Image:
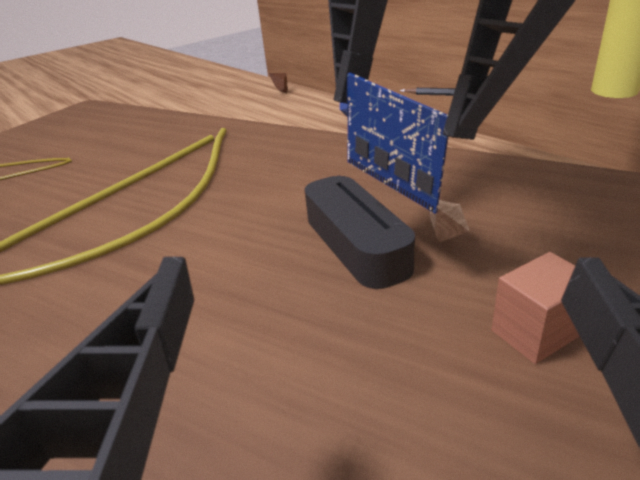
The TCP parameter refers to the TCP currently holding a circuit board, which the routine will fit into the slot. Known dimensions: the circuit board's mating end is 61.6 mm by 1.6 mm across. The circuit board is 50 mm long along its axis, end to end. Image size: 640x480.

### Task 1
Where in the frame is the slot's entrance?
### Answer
[360, 203]

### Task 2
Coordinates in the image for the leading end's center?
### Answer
[389, 185]

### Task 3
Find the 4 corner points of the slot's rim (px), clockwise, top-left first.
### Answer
[335, 183], [340, 181], [391, 227], [385, 229]

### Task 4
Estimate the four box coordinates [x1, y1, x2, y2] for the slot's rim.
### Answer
[335, 181, 391, 229]

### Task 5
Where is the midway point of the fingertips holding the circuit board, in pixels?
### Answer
[397, 118]

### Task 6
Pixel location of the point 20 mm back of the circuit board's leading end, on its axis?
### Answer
[391, 151]

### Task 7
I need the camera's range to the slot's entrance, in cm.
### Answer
29.1 cm

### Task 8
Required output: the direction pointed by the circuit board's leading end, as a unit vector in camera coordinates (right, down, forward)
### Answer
[0.02, 0.77, 0.64]

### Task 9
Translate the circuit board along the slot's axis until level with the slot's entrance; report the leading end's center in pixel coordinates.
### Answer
[389, 231]

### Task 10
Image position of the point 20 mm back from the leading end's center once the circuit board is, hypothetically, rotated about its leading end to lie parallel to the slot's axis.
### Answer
[388, 149]

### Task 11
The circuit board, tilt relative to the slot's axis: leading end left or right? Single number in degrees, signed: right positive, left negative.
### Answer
-3

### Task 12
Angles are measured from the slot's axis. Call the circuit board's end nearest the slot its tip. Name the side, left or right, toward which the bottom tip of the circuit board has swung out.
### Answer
left

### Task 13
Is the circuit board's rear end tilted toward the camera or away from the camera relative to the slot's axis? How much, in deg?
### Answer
7° toward

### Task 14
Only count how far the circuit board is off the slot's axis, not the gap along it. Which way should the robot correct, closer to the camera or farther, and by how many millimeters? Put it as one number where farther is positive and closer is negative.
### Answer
+30.4 mm

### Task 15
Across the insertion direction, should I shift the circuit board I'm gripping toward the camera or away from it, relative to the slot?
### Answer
I should shift it away from the camera.

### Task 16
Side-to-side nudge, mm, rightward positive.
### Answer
-15.8 mm

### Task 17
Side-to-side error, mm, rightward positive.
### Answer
15.8 mm

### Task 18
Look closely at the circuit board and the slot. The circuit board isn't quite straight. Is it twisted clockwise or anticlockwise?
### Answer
anticlockwise

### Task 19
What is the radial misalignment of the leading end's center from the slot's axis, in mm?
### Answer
34.2
